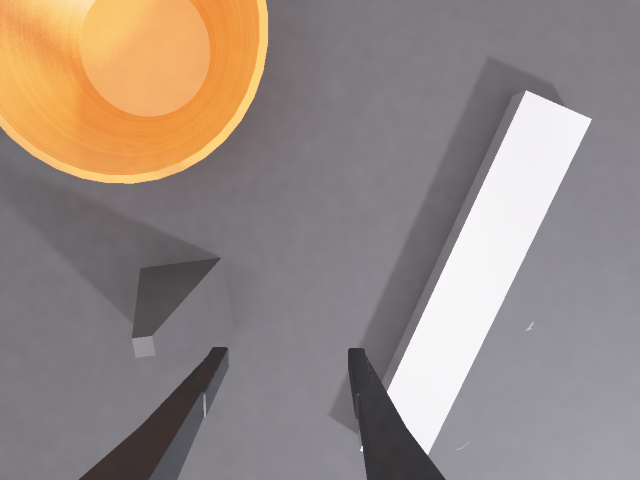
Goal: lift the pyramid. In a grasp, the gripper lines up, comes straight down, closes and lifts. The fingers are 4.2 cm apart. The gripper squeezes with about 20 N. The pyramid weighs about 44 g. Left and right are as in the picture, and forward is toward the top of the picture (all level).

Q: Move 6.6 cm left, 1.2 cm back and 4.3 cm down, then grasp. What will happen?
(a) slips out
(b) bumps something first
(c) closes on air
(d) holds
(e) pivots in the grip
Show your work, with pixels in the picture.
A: Open fingertips: (102, 342) and (195, 342)
Their height above the table: 4.0 cm
Way in: clear.
The fingers overlap it by 2.1 cm from their tips.
Width at the pads: 2.0 cm
Once gripped, the pads press on it about 15° from head-on.
Weight: about 44 g
Center of mass: (177, 313), 0.7 cm horizontally from the middle of where it's gripped
The pads can hold that.
Answer: d

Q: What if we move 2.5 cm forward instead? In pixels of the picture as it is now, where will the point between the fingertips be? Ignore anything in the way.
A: (287, 288)
